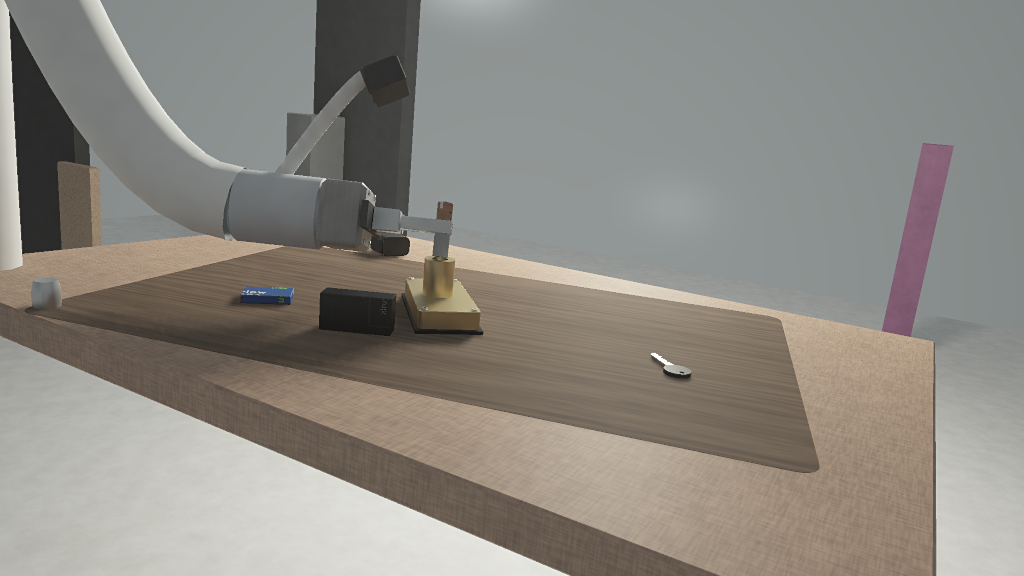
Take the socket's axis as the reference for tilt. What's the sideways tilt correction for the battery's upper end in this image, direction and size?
Left, 2°
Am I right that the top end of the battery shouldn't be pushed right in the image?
Yes
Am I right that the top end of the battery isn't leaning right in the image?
No
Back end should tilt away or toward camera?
toward
